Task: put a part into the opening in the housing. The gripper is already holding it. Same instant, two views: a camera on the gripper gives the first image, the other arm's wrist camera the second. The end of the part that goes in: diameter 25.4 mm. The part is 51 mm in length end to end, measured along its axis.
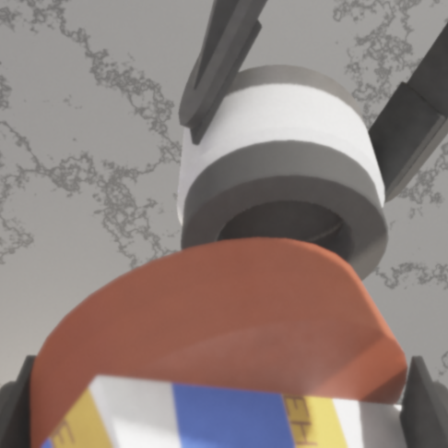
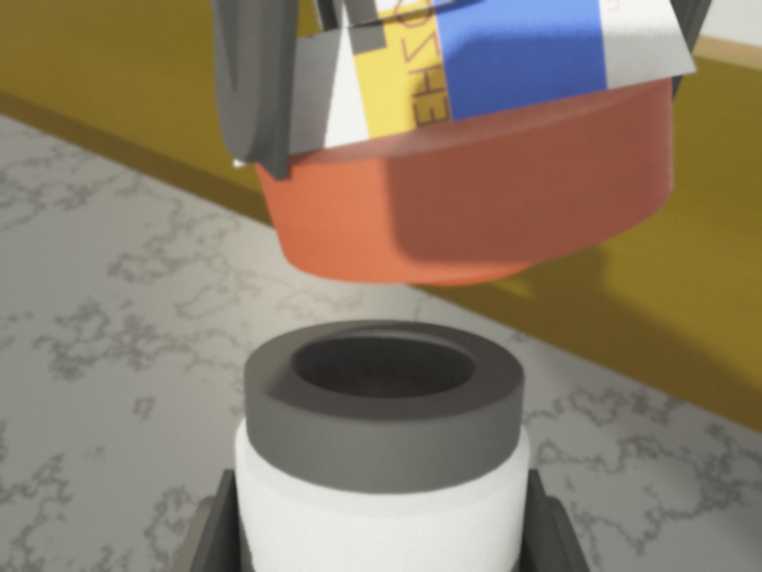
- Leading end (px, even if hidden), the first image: [197, 319]
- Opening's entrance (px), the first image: [283, 249]
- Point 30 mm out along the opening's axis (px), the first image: [298, 395]
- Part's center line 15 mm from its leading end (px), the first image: [220, 394]
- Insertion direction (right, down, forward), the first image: [0.00, -0.67, 0.74]
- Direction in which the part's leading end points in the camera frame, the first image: [-0.28, -0.62, 0.74]
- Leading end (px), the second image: [471, 252]
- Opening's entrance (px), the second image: [384, 358]
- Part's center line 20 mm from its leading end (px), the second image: [451, 128]
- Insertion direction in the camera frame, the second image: [-0.02, 0.97, 0.23]
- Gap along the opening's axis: 15 mm
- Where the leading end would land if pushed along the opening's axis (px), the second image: [466, 339]
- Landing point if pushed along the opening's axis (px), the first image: [200, 255]

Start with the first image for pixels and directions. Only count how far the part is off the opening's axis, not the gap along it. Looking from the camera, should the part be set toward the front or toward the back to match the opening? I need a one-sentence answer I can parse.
It should be set toward the front.

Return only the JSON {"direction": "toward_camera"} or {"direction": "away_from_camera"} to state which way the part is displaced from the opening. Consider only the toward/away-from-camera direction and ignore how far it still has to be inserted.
{"direction": "away_from_camera"}

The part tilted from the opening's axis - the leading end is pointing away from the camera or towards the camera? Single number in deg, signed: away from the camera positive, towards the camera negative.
+2

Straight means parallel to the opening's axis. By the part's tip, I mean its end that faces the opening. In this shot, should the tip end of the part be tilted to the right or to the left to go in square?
It should be tilted to the right.

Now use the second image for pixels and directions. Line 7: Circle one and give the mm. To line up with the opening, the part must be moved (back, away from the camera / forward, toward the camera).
Forward, toward the camera, 11 mm
